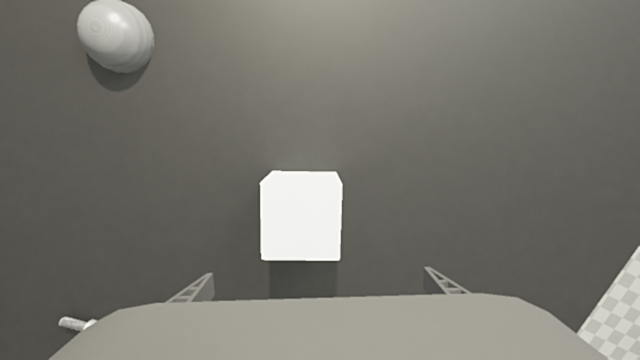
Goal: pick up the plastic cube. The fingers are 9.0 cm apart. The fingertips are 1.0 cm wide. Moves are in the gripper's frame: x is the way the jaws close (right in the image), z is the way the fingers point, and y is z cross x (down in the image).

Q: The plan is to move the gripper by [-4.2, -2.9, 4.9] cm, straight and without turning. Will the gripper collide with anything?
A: Yes

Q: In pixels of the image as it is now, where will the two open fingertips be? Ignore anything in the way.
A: [165, 195] and [321, 191]

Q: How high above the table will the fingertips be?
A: 3.4 cm
